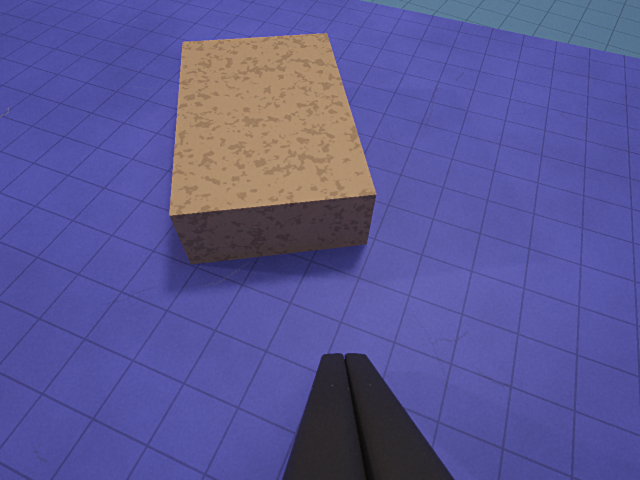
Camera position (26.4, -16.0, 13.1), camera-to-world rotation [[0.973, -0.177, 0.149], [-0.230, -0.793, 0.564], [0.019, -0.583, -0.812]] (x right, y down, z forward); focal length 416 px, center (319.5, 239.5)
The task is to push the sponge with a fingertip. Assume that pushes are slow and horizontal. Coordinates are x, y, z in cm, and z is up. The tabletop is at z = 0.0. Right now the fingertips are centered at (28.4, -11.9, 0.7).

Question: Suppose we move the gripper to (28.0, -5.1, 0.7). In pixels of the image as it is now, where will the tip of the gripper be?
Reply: (289, 196)

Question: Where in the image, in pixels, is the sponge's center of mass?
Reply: (267, 134)

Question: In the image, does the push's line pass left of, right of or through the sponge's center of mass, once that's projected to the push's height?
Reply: Through it

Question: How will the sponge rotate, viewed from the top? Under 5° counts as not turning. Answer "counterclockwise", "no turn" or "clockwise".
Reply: no turn
